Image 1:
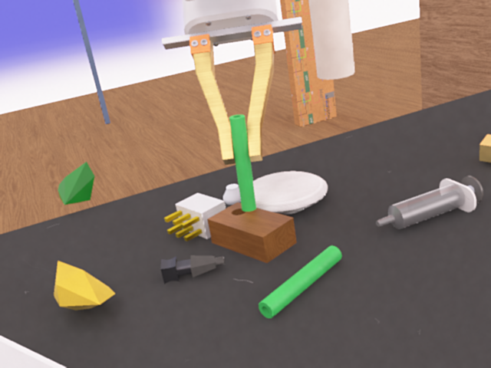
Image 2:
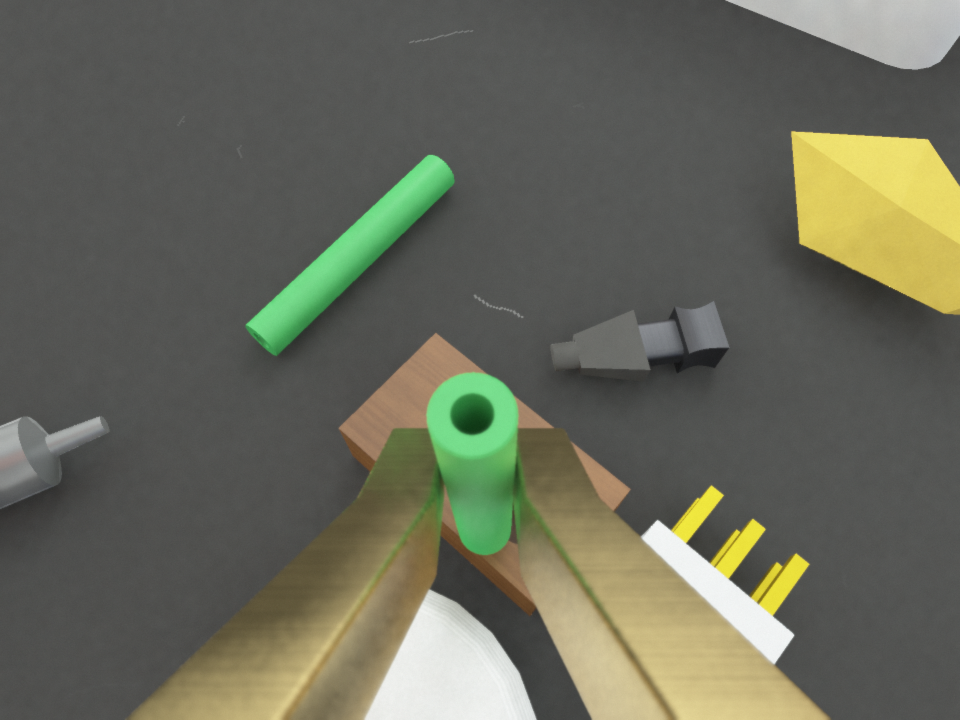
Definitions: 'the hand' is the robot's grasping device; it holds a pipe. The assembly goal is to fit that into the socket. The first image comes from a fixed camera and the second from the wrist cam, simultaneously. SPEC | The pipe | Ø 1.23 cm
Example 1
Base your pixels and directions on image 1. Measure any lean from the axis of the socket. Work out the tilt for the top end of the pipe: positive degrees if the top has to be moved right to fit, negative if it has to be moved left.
-2°

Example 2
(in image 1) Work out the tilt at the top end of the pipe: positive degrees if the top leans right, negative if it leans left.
+2°

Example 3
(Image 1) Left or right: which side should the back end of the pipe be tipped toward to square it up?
Left

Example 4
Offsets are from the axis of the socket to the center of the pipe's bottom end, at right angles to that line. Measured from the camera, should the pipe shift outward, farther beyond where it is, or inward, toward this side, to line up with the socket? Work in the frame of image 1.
Inward

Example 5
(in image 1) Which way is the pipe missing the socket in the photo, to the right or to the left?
It's missing it to the right.

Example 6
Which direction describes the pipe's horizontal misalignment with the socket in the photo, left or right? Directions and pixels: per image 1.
Right

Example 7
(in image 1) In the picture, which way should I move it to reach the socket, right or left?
left
